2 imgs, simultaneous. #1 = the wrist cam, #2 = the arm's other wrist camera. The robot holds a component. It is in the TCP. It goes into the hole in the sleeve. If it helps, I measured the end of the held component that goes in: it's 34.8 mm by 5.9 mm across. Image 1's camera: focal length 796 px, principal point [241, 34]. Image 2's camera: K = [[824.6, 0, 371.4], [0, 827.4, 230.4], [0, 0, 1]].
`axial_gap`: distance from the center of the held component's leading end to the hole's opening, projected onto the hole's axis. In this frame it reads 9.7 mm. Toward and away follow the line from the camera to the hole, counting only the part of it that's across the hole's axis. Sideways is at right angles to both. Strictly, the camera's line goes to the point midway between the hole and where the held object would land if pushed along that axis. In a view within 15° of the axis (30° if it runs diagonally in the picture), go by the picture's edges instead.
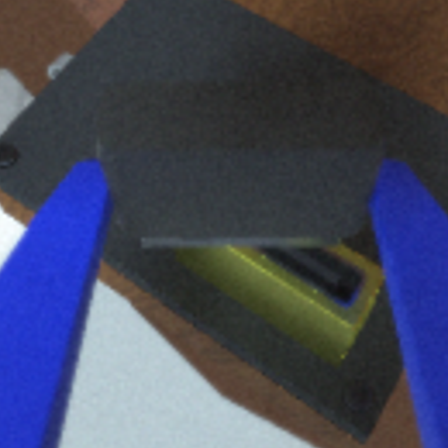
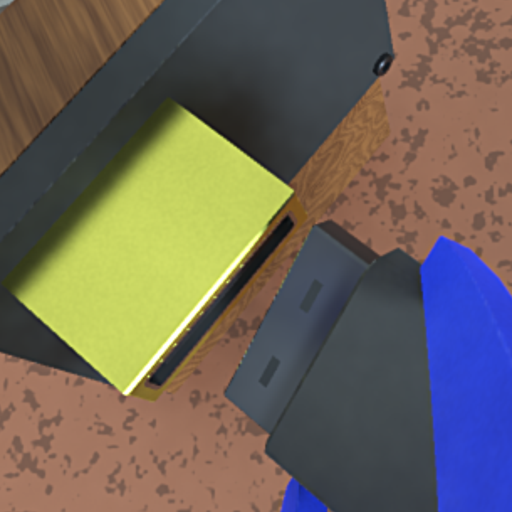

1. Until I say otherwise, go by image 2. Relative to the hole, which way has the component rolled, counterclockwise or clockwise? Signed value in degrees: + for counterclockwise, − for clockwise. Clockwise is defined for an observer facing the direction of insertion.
+34
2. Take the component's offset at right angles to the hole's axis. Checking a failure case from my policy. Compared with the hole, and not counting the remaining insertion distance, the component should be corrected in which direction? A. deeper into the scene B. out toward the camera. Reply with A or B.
A
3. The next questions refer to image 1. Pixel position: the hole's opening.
[274, 238]
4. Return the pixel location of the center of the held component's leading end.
[241, 231]
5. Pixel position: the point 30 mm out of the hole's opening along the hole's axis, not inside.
[280, 169]
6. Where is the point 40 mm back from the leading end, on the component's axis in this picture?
[240, 122]
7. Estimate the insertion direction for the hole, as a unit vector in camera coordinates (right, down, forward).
[0.00, 0.58, 0.82]
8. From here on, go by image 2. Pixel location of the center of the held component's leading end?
[274, 309]
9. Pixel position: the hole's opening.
[223, 299]
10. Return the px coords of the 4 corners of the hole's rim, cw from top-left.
[287, 213], [294, 225], [160, 386], [146, 381]
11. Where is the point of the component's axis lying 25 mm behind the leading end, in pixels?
[398, 408]
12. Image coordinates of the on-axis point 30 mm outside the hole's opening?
[362, 413]
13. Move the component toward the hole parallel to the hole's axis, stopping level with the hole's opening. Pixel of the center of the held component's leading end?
[230, 273]
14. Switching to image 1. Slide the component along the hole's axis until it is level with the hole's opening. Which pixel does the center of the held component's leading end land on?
[241, 250]
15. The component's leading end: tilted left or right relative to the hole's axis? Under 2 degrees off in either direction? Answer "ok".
ok
